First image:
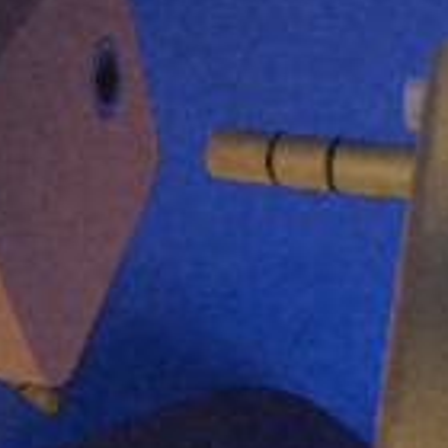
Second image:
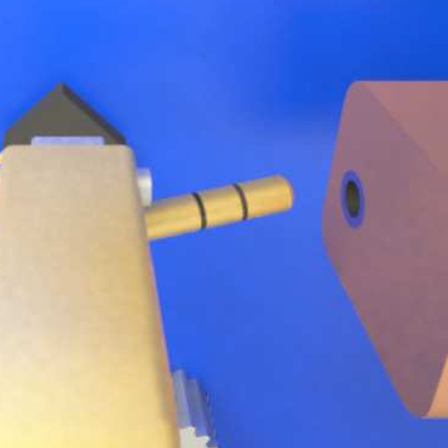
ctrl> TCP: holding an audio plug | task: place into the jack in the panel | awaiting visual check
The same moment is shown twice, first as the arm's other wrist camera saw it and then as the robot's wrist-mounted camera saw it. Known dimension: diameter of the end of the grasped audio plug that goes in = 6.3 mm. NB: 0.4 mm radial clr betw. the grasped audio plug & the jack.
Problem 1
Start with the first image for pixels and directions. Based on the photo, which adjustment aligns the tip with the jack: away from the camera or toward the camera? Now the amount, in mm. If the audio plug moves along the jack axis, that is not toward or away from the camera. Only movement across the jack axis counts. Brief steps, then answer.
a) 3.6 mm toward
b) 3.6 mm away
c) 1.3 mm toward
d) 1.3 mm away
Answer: The first image: tip at (212, 150), jack at (107, 78)
The second image: tip at (287, 191), jack at (352, 199)
Let g be the gap along the axis, d the offset away from the first image's camera, and s the offset downward in the first image
s ≈ 8.3 mm
In the first image it looks 13.0 mm out along the axis: 0.92 g + 0.39 d - 0.01 s = 13.0
In the second image it looks -1.2 mm across the axis (down is positive): -0.96 d - 0.29 s = -1.2
Solving: g = 14.8 mm, d = -1.3 mm
Answer: d
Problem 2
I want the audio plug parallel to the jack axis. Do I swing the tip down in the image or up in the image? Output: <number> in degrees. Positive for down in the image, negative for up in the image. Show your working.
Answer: Tip at (212, 150)
20 mm back along its center line: (364, 166)
If it were straight, that would be at (374, 155)
The difference has a component of 9.4 px down in the image
At about 8.53 px/mm, that's 9.4 / 8.53 = 1.1 mm
Its tail end leans asin(1.1 / 20) = 3° that way, so its tip points up in the image
Answer: 3
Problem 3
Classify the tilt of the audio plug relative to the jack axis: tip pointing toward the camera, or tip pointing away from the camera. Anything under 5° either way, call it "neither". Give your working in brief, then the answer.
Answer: If it were straight, the audio plug would be seen about 73° from end-on
It's seen about 60° from end-on
Its tail end leans 73 - 60 = 13° toward the camera, so its tip points away from the camera
Answer: Away
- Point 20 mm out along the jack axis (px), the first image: (257, 83)
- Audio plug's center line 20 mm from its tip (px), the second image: (180, 214)
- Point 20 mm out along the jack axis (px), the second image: (246, 199)
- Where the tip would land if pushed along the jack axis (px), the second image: (371, 191)
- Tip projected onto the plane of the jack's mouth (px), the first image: (101, 144)
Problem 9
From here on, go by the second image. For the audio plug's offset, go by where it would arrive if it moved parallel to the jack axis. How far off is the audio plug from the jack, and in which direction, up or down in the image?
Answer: 1.3 mm up
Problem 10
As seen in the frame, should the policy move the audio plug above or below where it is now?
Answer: Below
